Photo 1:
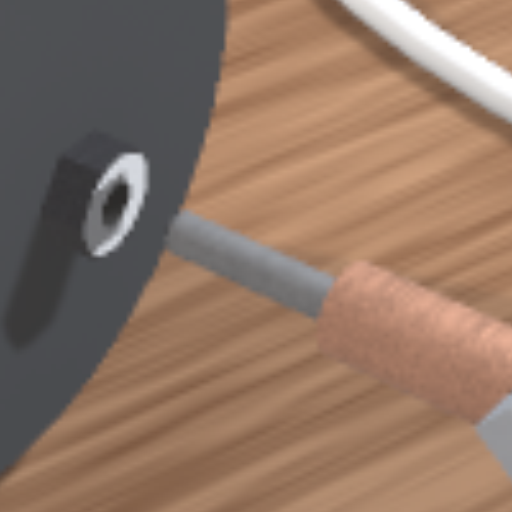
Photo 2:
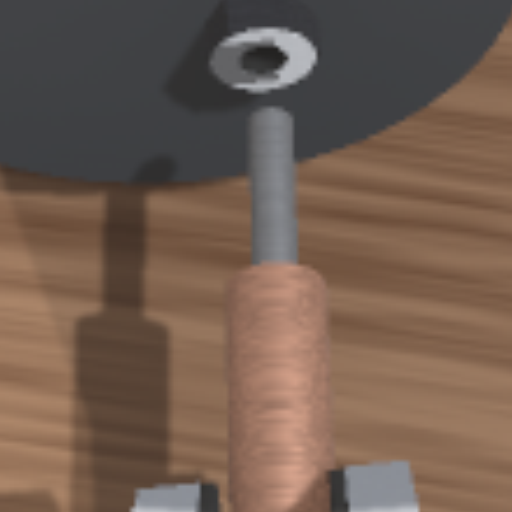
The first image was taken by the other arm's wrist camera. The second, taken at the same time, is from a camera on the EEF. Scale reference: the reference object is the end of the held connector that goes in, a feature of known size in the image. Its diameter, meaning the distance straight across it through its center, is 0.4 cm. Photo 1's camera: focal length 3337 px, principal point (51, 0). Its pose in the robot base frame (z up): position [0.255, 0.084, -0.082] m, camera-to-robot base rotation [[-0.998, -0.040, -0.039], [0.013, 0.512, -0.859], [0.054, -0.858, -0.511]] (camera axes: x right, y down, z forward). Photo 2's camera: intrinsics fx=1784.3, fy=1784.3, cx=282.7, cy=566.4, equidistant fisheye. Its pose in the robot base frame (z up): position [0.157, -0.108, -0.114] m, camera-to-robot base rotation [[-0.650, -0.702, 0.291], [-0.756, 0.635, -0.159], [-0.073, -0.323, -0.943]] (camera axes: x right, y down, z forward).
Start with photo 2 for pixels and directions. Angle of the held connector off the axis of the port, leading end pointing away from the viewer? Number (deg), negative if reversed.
1
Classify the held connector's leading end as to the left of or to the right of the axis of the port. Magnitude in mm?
0.1 mm right
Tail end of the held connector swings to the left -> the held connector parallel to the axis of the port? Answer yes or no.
No
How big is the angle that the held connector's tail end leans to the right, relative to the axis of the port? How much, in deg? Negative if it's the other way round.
-3
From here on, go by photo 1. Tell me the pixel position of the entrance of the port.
(115, 203)
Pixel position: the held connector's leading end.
(174, 229)
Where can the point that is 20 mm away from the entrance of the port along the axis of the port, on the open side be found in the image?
(308, 287)
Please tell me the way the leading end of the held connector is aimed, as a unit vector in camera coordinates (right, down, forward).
[-0.79, -0.33, 0.52]
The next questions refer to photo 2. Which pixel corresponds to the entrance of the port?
(263, 59)
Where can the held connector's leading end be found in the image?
(270, 115)
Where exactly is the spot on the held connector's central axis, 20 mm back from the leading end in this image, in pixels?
(276, 308)
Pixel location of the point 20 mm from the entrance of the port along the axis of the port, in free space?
(282, 246)
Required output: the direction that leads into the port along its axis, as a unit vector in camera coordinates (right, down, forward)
[-0.09, -0.94, 0.33]
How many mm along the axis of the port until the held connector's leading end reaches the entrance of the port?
6.2 mm
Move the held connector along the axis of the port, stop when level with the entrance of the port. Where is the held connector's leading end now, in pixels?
(264, 60)
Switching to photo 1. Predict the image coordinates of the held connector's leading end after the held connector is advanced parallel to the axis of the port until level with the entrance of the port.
(116, 204)
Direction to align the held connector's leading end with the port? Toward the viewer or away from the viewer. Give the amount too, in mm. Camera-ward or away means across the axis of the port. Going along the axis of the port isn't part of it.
0.2 mm toward
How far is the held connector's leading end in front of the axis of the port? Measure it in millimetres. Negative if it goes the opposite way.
-0.2
